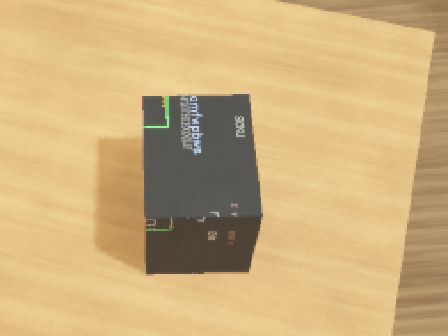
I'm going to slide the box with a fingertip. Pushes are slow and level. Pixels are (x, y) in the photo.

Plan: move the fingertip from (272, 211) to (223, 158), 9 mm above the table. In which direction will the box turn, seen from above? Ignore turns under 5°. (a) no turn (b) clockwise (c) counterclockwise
c
